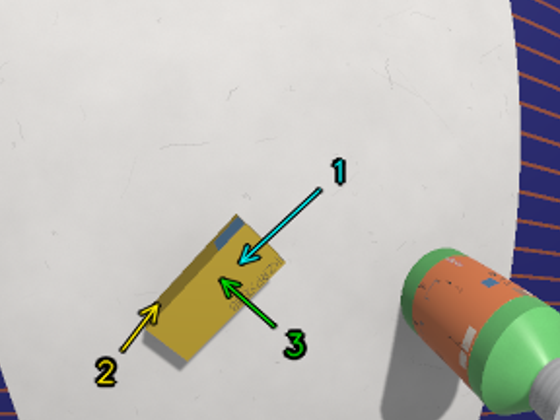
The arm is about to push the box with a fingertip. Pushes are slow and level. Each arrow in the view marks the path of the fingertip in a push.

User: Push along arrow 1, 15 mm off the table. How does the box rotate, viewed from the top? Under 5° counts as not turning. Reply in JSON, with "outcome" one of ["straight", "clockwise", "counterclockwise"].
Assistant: {"outcome": "straight"}
